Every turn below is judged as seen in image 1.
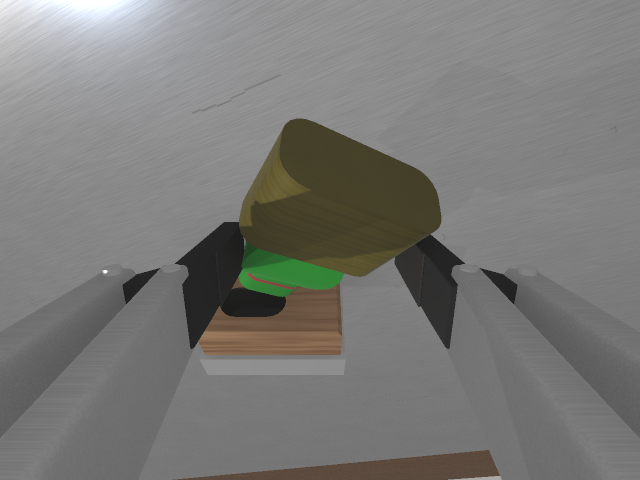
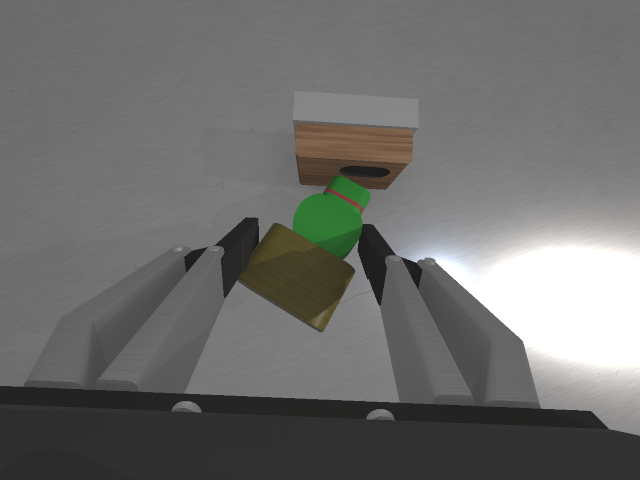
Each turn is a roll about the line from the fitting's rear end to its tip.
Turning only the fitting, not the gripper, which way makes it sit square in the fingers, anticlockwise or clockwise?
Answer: anticlockwise
